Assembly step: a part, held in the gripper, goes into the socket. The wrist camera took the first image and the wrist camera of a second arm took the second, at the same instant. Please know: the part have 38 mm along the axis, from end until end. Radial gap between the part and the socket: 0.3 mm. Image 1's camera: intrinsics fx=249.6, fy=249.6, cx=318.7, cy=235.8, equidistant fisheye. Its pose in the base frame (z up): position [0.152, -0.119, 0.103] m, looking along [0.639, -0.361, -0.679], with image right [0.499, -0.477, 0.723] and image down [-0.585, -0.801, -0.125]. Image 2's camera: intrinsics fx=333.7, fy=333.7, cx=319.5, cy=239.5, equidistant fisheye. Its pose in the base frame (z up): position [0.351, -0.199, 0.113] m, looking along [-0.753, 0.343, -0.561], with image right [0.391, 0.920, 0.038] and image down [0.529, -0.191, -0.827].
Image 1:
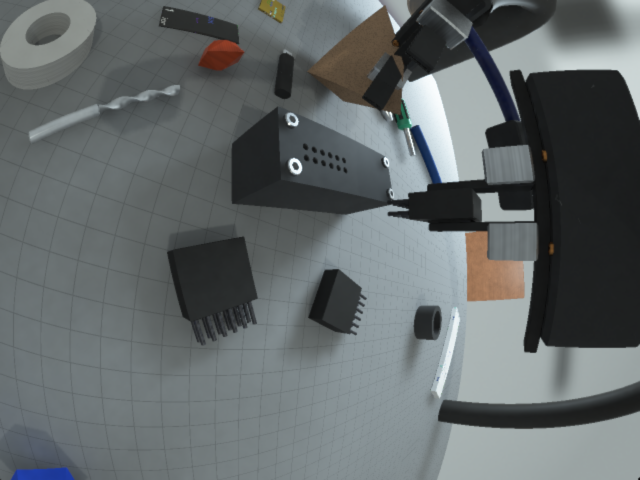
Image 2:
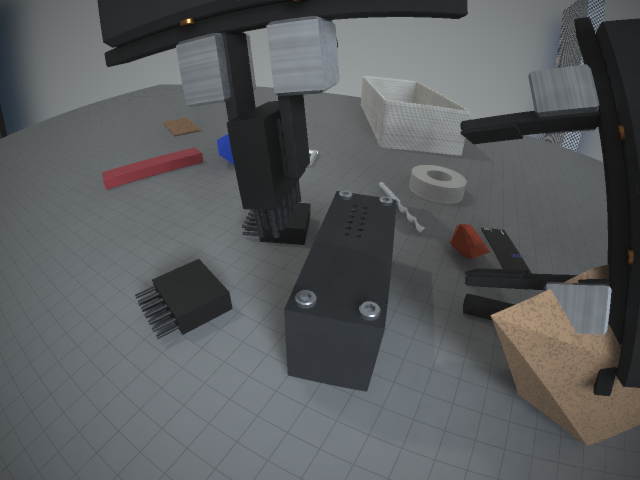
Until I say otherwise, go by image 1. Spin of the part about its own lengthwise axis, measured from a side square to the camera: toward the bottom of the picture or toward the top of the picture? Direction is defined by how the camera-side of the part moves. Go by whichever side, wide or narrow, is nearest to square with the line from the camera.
up
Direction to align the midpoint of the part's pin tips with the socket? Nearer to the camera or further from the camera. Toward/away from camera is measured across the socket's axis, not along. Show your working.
Image 1: leading end at [400, 210], socket at [327, 159]
Image 2: leading end at [281, 217], socket at [356, 219]
Let g be the gap along the axis, d the offset away from image 1's camera, and s the offset downward in image 1
s ≈ 32.3 mm
In image 1 it looks 23.4 mm out along the axis: 0.81 g + 0.58 d - 0.11 s = 23.4
In image 2 it looks -2.0 mm out along the axis: 0.86 g - 0.49 d - 0.11 s = -2.0
Solving: g = 15.8 mm, d = 24.5 mm
Answer: nearer
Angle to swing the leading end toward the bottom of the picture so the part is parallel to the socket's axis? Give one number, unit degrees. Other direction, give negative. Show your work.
Leading end at [400, 210]
30 mm back along its center line: [460, 207]
If it were straight, that would be at [459, 199]
The difference has a component of 8.0 px toward the bottom of the picture
At about 2.27 px/mm, that's 8.0 / 2.27 = 3.5 mm
Its rear end leans asin(3.5 / 30) = 7° that way, so its leading end points toward the top of the picture
Answer: +7
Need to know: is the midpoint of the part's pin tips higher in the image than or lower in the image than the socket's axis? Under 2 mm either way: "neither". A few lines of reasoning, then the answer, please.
Leading end at [400, 210], socket at [327, 159]
Gap along the axis ≈ 15.7 mm
Pushed straight in, it lands at [373, 216]
Its miss has a component of 67.8 px toward the bottom of the picture
Scale that way ≈ 2.1 px/mm
Offset = 67.8 / 2.1 = 32.3 mm
Answer: lower
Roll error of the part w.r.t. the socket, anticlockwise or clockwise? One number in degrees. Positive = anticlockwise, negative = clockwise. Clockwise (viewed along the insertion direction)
0
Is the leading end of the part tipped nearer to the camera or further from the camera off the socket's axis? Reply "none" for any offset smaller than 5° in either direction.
none
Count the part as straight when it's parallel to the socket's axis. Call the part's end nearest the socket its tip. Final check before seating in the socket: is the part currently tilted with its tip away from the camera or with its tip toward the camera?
It is tilted with its tip 2° away from the camera.
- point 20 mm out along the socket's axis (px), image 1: [364, 143]
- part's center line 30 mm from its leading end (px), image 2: [269, 134]
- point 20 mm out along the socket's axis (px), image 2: [360, 178]
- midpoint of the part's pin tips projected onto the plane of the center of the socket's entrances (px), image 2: [282, 253]
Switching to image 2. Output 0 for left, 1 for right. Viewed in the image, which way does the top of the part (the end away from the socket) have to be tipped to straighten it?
1
